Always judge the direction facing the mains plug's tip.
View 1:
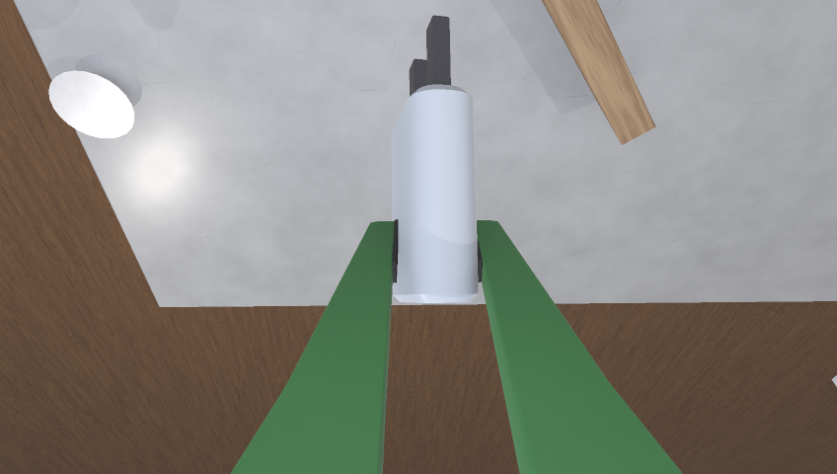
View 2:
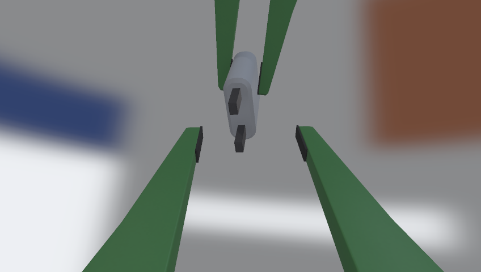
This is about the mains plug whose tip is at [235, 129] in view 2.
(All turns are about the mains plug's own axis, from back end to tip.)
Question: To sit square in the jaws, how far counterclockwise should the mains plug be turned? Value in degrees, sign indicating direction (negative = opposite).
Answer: -11
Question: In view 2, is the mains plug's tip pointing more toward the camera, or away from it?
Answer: toward
